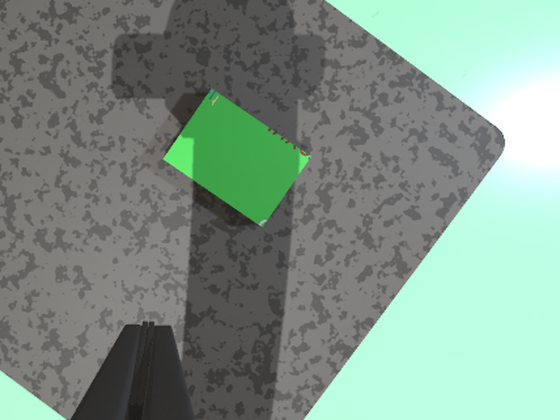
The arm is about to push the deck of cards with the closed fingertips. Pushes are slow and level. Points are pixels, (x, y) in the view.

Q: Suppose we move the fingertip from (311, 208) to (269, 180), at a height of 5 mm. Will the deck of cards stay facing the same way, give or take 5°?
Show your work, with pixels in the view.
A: In the view, it goes mostly left.
The center of mass is at (235, 157).
The push's line passes through the center of mass.
Pushing left, through the center of mass, slides it with almost no turn.
Answer: Yes
